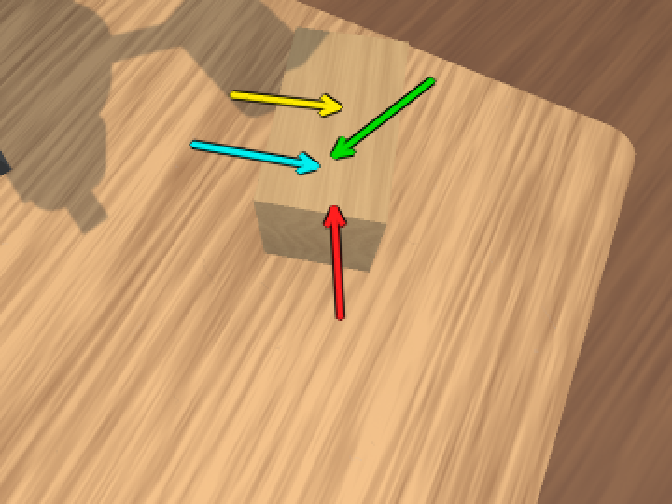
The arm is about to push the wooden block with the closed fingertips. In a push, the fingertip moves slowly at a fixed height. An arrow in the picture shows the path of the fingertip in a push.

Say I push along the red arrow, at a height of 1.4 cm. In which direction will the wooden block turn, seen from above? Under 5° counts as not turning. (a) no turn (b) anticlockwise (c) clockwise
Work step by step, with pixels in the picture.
The push goes from [340, 317] to [334, 209].
In the picture, it goes mostly up.
The center of mass is at [333, 152]. Projected to the push's height, it's at [332, 167].
The push's line passes through the center of mass.
Pushing up, through the center of mass, slides it with almost no turn.
Answer: a
